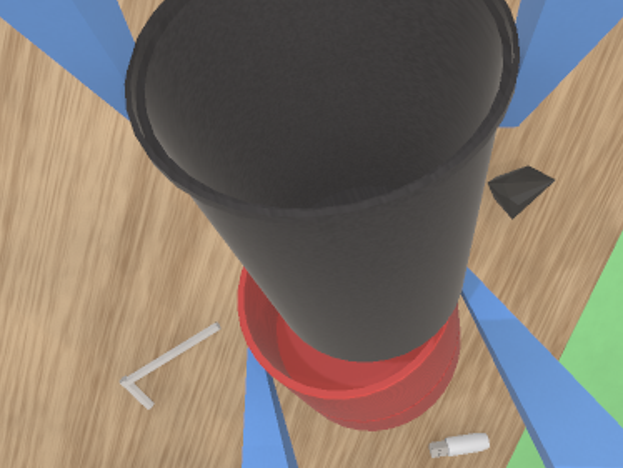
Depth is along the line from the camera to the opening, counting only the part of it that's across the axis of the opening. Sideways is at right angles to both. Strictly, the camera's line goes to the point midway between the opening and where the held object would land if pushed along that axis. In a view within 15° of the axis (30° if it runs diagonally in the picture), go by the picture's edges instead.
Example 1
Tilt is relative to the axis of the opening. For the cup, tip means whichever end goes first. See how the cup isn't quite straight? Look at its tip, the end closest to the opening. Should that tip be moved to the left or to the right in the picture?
Right
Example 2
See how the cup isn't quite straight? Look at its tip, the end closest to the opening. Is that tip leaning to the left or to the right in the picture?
Left
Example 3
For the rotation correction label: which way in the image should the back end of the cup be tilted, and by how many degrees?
Left, 5°
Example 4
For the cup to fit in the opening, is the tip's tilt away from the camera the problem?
No
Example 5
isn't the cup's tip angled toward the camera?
yes
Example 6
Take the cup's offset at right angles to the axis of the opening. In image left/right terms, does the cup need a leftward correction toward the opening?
Yes
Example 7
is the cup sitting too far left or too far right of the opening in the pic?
too far right
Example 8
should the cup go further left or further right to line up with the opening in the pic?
further left
